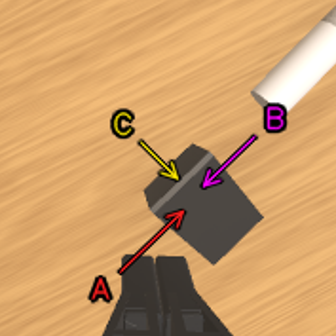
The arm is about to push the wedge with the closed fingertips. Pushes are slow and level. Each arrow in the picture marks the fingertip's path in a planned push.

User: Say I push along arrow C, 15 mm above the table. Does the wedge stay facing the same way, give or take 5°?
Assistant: Yes.
